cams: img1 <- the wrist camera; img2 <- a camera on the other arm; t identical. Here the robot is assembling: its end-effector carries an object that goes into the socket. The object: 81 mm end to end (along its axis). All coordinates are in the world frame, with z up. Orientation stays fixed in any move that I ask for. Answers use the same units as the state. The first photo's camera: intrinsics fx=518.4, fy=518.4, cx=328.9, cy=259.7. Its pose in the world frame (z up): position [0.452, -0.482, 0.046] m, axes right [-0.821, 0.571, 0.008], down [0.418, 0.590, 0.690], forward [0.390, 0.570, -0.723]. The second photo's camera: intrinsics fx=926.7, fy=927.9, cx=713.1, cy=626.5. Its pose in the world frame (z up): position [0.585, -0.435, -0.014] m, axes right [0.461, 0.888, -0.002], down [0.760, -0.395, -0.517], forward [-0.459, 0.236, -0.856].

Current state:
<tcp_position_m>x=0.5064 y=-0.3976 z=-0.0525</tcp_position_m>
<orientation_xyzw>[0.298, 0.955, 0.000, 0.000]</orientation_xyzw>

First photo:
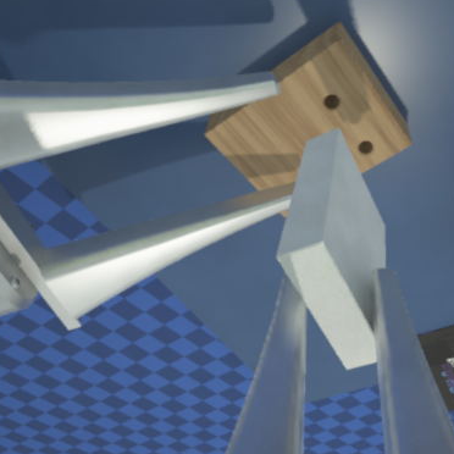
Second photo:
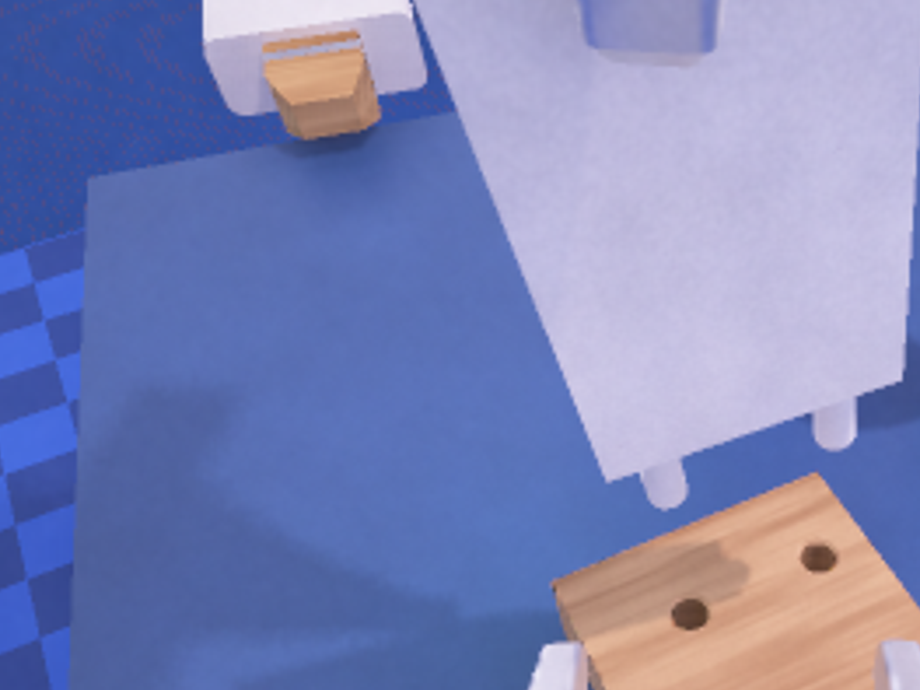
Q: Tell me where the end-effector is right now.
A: x=0.5064 y=-0.3976 z=-0.0525
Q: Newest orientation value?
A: [0.298, 0.955, 0.000, 0.000]
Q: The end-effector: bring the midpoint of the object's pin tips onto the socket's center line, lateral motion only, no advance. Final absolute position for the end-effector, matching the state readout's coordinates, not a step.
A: x=0.5063 y=-0.3956 z=-0.0525
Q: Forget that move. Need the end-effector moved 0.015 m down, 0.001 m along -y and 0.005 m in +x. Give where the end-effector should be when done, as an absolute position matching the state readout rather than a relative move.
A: x=0.5114 y=-0.3986 z=-0.0675
